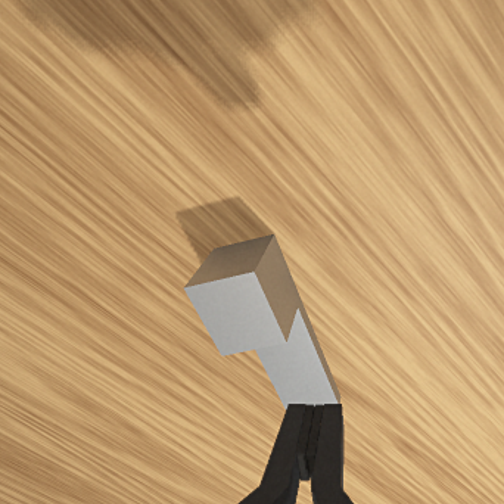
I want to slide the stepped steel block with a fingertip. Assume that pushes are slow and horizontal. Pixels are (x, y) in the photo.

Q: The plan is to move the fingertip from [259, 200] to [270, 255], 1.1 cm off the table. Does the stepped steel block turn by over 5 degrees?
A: No
